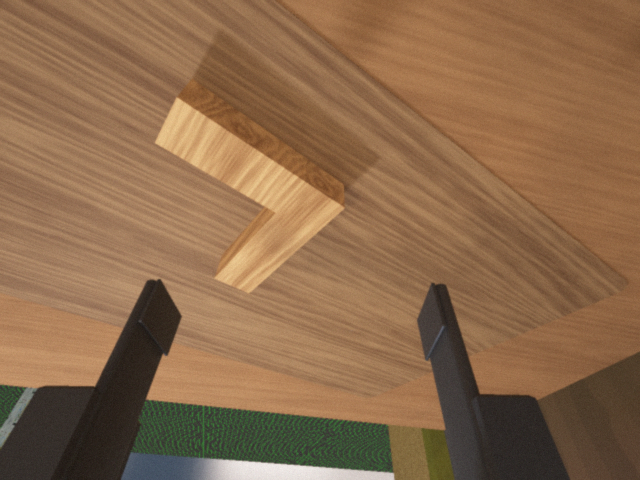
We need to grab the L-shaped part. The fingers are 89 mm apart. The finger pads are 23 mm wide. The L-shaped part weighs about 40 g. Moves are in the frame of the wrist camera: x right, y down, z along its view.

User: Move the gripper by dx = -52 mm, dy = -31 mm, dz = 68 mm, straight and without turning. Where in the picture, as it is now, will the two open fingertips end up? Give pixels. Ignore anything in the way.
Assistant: (135, 221) and (292, 223)

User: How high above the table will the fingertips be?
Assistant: 4 mm

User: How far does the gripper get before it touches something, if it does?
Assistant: About 72 mm
